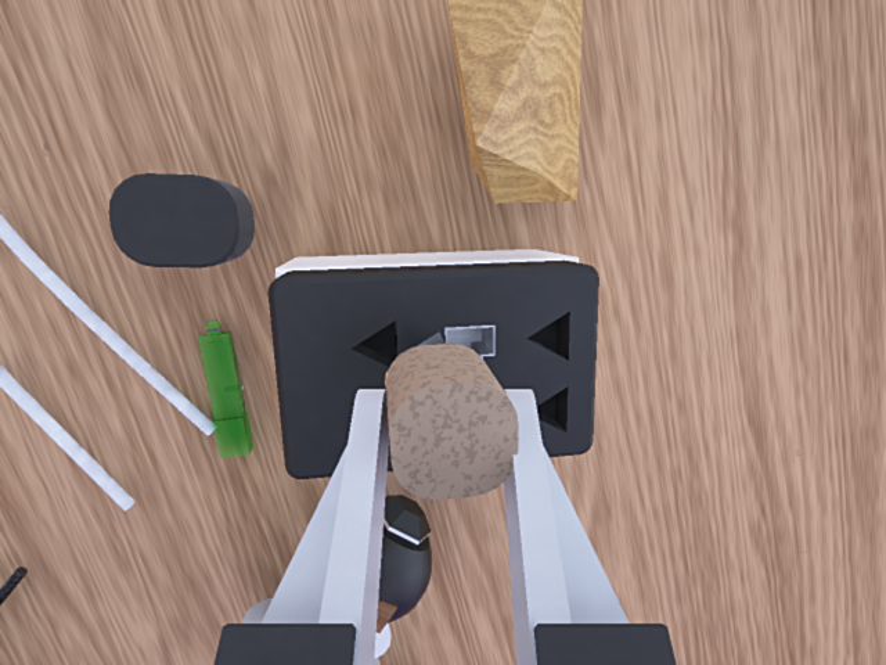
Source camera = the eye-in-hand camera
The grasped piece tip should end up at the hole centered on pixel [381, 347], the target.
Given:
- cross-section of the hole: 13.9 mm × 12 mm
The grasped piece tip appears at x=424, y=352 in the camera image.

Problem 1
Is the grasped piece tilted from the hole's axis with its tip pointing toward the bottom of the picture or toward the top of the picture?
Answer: Up
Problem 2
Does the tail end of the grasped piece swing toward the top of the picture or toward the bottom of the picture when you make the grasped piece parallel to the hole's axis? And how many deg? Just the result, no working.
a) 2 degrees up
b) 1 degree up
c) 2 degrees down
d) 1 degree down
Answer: a
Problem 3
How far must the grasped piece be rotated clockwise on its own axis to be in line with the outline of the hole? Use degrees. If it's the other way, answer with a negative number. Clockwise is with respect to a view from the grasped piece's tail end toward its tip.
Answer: 0
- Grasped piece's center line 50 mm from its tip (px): x=454, y=441
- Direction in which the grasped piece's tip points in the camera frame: [-0.13, -0.25, 0.96]
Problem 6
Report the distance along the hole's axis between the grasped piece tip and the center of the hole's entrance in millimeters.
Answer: Hard to tell when looking along the axis: roughly 0 to 9 mm. A side view would help.
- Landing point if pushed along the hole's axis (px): x=422, y=346
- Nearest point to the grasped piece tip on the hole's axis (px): x=382, y=353
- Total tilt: 2 degrees
